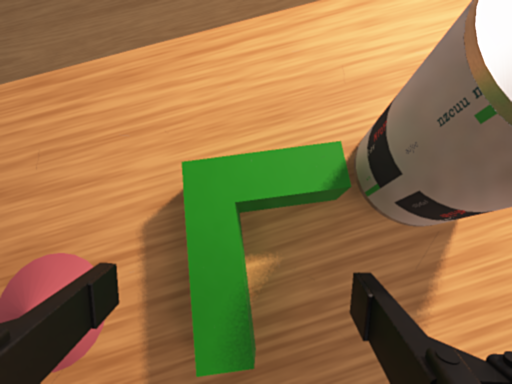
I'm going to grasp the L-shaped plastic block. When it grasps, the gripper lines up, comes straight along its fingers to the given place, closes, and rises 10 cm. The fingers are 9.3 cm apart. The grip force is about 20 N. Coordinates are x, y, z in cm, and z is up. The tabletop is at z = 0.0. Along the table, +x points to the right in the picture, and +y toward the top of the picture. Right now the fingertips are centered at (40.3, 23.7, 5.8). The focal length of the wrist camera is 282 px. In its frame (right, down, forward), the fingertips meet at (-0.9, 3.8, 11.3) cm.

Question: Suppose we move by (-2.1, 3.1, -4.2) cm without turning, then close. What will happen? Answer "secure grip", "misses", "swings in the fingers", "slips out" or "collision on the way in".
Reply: secure grip
